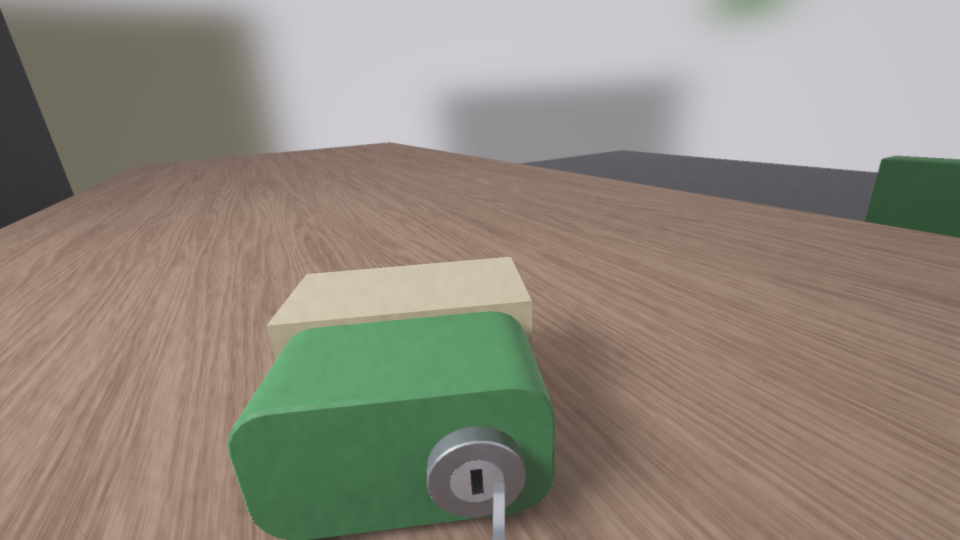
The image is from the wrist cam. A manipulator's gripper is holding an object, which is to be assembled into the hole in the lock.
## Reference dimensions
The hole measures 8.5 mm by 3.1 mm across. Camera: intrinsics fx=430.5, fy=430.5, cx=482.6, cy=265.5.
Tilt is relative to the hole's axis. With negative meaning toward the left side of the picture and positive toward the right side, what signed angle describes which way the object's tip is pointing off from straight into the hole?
+8°

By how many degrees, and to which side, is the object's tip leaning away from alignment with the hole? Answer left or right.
8 degrees, right

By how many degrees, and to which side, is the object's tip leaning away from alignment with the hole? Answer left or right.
8 degrees, right

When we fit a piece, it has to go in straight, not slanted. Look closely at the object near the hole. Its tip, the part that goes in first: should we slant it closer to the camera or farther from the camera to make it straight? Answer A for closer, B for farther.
B

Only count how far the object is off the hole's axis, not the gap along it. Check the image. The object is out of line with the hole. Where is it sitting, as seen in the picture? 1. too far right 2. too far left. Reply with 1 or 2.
1

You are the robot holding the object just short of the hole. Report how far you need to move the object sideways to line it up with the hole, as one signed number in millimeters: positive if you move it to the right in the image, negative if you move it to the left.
-5.4 mm

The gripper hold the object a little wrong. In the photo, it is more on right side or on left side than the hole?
Right side

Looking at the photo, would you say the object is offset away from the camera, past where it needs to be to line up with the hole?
No
